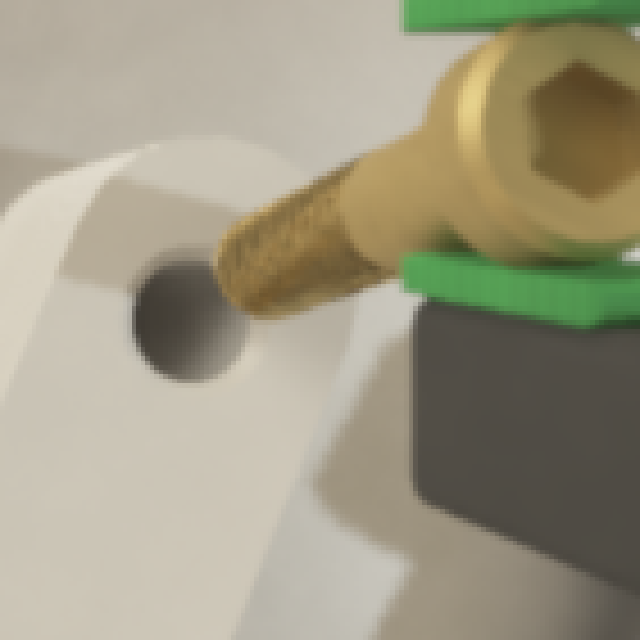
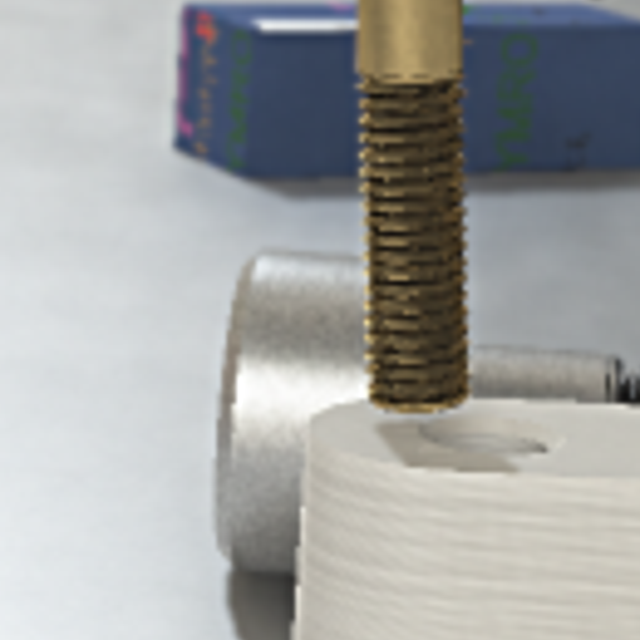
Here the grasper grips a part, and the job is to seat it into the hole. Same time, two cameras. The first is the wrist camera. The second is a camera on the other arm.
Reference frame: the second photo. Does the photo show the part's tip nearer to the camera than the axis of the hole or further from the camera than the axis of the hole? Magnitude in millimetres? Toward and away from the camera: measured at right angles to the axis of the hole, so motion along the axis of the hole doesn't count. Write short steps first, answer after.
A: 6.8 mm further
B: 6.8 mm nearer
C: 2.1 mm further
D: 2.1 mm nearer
The second photo: tip at x=418, y=398, hole at x=492, y=435
The first photo: tip at x=265, y=266, hole at x=195, y=321
Let g be the gap along the axis, d the offset away from the second photo's camera, and s the offset to the right in the second photo
s ≈ -5.7 mm
In the second photo it looks 2.4 mm out along the axis: 0.97 g + 0.25 d = 2.4
In the first photo it looks 5.0 mm out along the axis: 0.31 g + 0.84 d - 0.46 s = 5.0
Solving: g = 1.9 mm, d = 2.1 mm
=> C
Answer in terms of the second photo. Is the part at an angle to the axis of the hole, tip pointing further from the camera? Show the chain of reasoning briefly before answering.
If it were straight, the part would be seen about 76° from end-on
It's seen about 72° from end-on
Its tail end leans 76 - 72 = 4° nearer to the camera, so its tip points further from the camera
=> yes
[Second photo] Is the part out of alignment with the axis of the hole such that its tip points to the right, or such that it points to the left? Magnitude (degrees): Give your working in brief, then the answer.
Tip at x=418, y=398
20 mm back along its center line: x=412, y=139
If it were straight, that would be at x=436, y=136
The difference has a component of 23.5 px to the left
At about 13.5 px/mm, that's 23.5 / 13.5 = 1.7 mm
Its tail end leans asin(1.7 / 20) = 5° that way, so its tip points to the right
=> 5 degrees right
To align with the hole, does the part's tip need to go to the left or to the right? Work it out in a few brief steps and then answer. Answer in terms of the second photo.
Tip at x=418, y=398, hole at x=492, y=435
Gap along the axis ≈ 1.9 mm
Pushed straight in, it lands at x=416, y=422
Its miss has a component of 76.0 px to the left
Scale that way ≈ 13.36 px/mm
Offset = 76.0 / 13.36 = 5.7 mm
=> right
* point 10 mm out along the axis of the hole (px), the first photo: x=241, y=321
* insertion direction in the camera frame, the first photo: [-0.20, 0.10, 0.98]
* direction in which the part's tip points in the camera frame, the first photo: [-0.18, 0.21, 0.96]
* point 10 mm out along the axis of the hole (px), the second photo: x=501, y=303
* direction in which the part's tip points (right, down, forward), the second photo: [0.01, 0.98, 0.21]
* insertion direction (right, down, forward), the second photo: [-0.07, 0.99, 0.14]
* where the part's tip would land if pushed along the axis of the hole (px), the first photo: x=257, y=267
